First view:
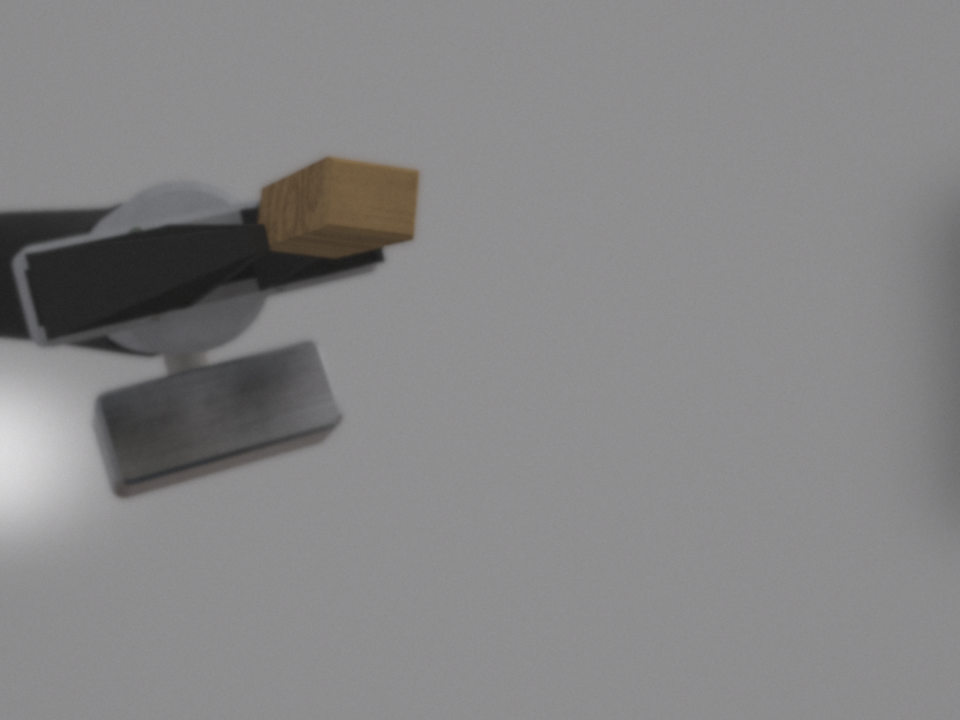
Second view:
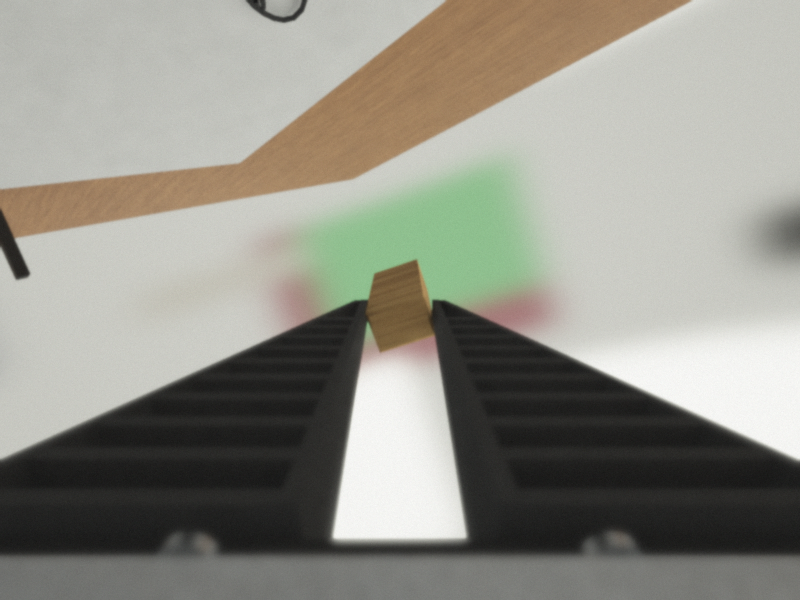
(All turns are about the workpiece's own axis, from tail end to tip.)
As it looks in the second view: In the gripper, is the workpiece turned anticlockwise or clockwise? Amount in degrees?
19° anticlockwise
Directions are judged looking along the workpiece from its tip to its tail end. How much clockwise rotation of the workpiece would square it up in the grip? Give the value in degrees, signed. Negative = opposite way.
-19
